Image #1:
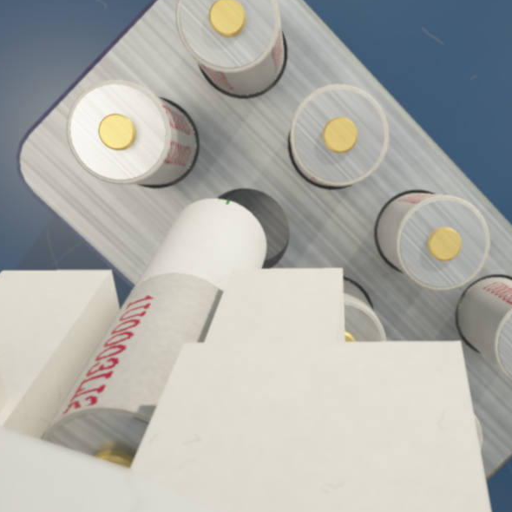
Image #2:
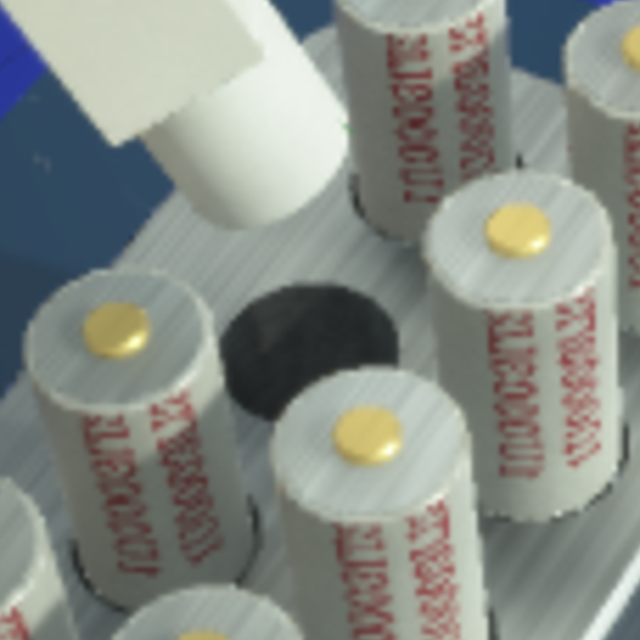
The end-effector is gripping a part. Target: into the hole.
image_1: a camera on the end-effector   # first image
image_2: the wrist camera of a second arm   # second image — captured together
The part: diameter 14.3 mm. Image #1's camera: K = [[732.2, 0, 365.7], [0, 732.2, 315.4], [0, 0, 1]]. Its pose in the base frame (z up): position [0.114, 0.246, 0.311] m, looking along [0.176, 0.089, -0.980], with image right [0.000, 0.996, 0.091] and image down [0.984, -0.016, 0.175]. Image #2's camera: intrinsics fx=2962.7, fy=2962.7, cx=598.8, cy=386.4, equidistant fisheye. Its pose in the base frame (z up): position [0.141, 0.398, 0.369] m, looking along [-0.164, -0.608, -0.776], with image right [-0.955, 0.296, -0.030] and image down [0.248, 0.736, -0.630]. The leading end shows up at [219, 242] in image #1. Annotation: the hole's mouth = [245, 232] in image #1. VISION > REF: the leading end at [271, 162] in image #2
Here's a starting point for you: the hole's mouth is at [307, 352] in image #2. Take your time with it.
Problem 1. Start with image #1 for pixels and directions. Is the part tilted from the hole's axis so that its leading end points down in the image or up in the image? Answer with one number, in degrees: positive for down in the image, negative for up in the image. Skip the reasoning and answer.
-20.2
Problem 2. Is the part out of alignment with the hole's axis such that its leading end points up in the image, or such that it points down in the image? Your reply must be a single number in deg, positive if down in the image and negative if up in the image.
-20.2
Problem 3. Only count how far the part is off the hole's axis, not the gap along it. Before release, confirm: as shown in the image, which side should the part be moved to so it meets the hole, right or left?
Right
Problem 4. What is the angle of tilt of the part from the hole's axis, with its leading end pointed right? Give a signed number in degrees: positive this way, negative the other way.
5.8
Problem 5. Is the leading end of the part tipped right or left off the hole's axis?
right
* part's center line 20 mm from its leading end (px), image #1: [189, 307]
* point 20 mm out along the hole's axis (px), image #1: [236, 240]
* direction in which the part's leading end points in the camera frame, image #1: [0.02, -0.51, 0.86]
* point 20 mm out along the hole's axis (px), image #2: [281, 191]
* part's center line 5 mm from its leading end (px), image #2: [242, 122]
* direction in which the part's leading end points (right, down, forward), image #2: [0.39, 0.58, 0.72]
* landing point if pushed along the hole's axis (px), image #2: [299, 332]
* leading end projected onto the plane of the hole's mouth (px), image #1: [231, 233]
